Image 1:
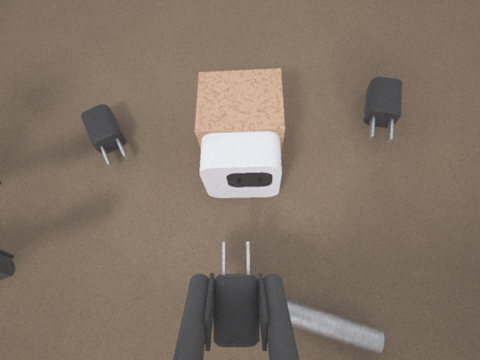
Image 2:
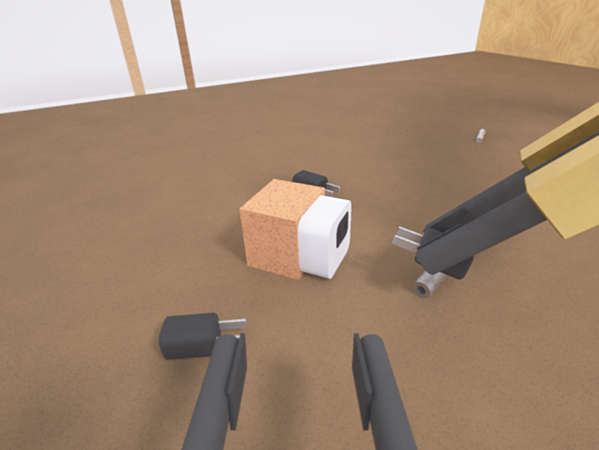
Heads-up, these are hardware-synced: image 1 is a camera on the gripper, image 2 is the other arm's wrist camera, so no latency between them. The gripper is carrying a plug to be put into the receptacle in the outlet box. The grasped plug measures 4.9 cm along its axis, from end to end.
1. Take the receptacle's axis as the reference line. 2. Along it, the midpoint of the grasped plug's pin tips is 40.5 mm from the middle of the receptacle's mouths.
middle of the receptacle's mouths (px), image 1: (249, 180)
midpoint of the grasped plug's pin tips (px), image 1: (235, 241)
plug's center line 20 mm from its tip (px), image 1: (236, 280)
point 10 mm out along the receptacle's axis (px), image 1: (249, 195)
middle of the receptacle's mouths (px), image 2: (342, 229)
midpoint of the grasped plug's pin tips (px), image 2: (395, 234)
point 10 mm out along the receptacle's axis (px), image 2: (355, 232)
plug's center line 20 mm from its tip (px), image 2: (424, 245)
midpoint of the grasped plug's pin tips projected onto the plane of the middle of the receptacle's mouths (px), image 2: (339, 223)
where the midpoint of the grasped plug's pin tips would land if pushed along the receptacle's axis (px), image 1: (236, 173)

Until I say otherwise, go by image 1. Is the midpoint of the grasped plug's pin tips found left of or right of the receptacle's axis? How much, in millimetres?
8.0 mm left

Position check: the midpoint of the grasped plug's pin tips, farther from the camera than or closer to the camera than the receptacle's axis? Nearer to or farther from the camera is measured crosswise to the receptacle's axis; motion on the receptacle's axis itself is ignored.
closer

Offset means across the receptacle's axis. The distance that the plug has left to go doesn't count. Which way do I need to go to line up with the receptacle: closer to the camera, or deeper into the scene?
Deeper into the scene.

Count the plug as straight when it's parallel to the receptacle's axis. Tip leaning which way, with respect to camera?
Toward the camera.

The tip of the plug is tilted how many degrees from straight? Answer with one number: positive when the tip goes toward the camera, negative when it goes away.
+11°
